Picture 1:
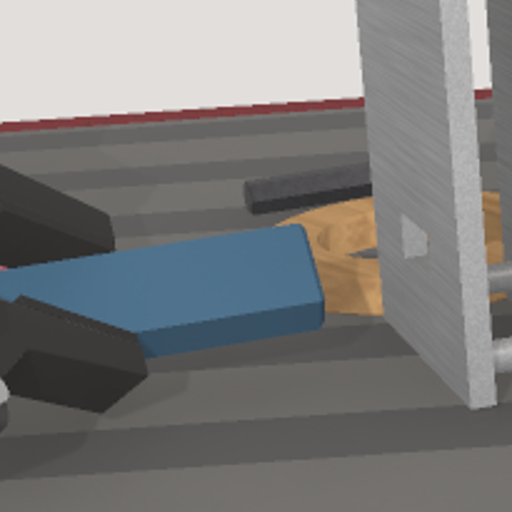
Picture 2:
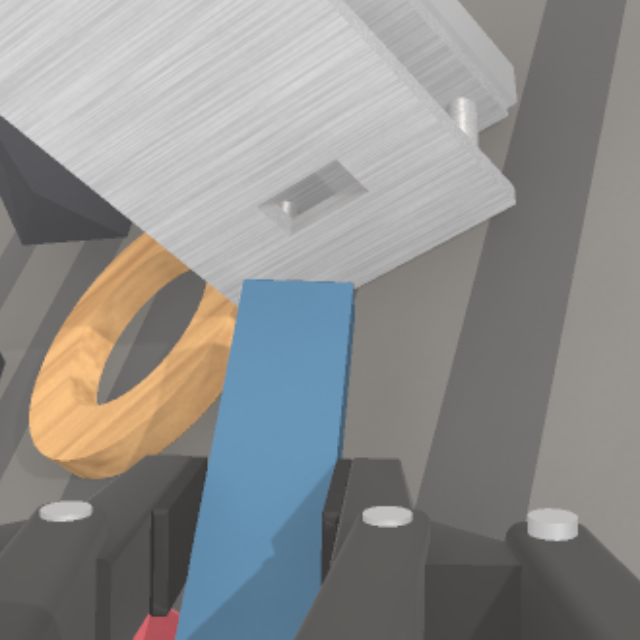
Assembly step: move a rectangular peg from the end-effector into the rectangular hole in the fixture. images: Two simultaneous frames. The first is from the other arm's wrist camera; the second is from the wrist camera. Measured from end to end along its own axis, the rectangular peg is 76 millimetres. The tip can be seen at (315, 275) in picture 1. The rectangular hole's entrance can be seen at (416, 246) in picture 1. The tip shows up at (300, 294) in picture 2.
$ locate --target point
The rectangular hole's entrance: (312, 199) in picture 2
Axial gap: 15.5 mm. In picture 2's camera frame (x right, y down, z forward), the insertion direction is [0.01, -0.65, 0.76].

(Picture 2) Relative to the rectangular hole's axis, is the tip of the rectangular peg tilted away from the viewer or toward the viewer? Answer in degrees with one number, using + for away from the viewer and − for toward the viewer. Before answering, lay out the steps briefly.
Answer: Tip at (300, 294)
30 mm back along its center line: (274, 482)
If it were straight, that would be at (279, 476)
The difference has a component of 7.1 px away from the viewer
At about 4.77 px/mm, that's 7.1 / 4.77 = 1.5 mm
Its back end leans asin(1.5 / 30) = 3° that way, so its tip points toward the viewer
Answer: -3
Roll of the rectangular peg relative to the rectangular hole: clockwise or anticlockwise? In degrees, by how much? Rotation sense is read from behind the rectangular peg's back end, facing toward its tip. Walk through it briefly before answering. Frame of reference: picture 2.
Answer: Across its tip, its midline runs from (252, 292) to (349, 295)
Matched to the rectangular hole, that would run from (264, 312) to (338, 275)
So it's rolled about 37° clockwise
Answer: 37° clockwise
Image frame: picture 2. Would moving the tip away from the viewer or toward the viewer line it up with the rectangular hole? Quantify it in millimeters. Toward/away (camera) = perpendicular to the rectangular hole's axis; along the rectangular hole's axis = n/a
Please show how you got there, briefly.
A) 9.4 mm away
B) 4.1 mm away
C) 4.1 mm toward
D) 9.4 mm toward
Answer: Picture 2: tip at (300, 294), rectangular hole at (312, 199)
Picture 1: tip at (315, 275), rectangular hole at (416, 246)
Let g be the gap along the axis, d the offset away from picture 2's camera, and s the offset to the right in picture 2
s ≈ -0.1 mm
In picture 2 it looks 13.5 mm out along the axis: 0.67 g + 0.74 d = 13.5
In picture 1 it looks 16.0 mm out along the axis: 0.97 g + 0.21 d - 0.12 s = 16.0
Solving: g = 15.6 mm, d = 4.1 mm
Answer: C
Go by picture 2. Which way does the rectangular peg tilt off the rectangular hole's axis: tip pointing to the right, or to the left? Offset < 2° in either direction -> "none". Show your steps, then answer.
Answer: Tip at (300, 294)
30 mm back along its center line: (274, 482)
If it were straight, that would be at (279, 476)
The difference has a component of 4.0 px to the left
At about 8.29 px/mm, that's 4.0 / 8.29 = 0.5 mm
Its back end leans asin(0.5 / 30) = 1° that way, so its tip points to the right
Answer: none
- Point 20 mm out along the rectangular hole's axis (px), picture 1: (289, 266)
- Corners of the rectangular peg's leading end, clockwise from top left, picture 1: (305, 229), (325, 299), (324, 321), (305, 251)
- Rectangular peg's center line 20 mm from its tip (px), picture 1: (185, 296)
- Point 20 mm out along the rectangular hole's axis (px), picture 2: (300, 297)
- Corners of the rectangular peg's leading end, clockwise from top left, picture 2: (250, 279), (348, 282), (349, 309), (254, 306)
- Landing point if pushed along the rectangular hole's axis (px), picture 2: (309, 219)
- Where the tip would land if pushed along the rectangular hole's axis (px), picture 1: (412, 260)
